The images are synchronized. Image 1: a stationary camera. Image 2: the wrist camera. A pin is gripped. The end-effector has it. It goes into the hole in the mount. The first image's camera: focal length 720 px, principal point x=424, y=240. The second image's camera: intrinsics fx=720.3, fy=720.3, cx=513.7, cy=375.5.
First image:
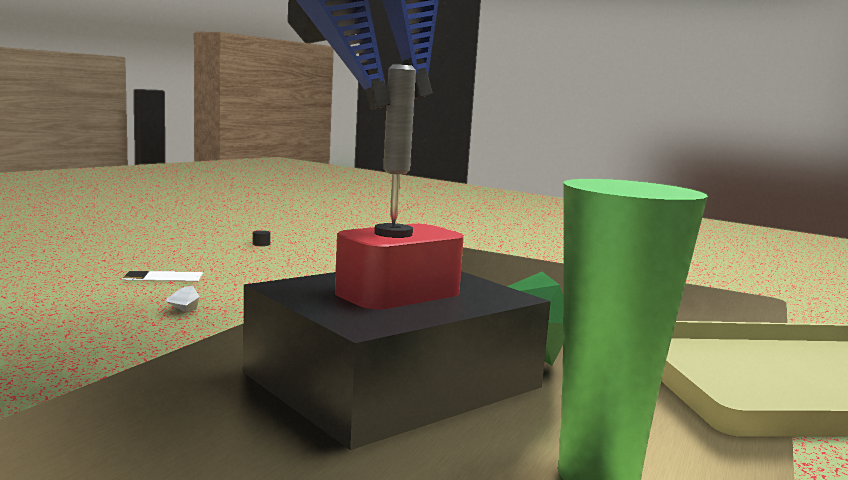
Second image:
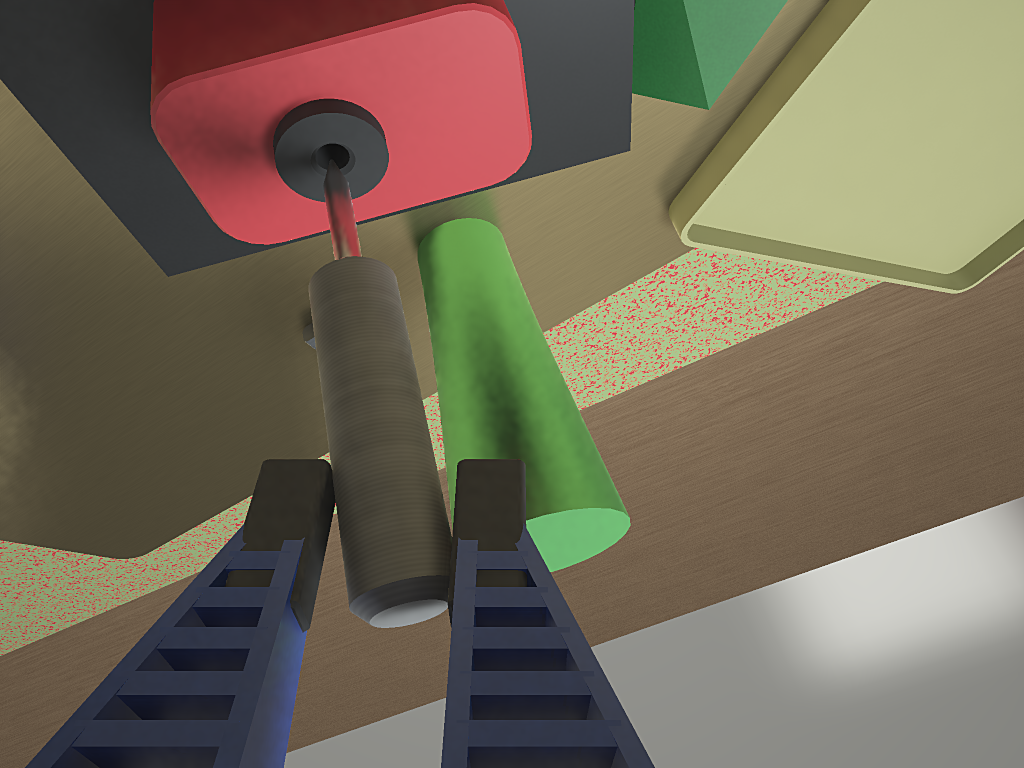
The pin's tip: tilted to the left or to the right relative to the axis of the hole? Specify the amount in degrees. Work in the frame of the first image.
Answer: 0°
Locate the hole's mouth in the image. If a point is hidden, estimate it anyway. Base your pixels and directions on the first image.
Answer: x=393, y=226
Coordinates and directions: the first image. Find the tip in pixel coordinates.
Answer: x=393, y=226
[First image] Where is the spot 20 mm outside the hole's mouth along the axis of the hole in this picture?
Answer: x=396, y=186
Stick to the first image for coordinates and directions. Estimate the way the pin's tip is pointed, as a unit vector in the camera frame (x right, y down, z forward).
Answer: [-0.06, 0.98, 0.20]
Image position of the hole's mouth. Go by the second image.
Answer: x=333, y=160
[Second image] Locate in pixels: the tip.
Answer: x=331, y=160
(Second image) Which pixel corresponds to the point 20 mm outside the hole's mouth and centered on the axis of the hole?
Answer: x=347, y=245
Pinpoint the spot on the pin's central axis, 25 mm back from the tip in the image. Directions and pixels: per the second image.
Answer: x=350, y=269
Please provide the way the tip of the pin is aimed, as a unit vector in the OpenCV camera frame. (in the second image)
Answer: [-0.25, -0.82, 0.52]
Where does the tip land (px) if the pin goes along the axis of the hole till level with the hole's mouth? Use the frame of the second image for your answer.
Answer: x=331, y=160
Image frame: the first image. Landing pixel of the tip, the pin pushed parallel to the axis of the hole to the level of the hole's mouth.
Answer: x=393, y=226
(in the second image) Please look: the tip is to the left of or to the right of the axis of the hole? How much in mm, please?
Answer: 0 mm
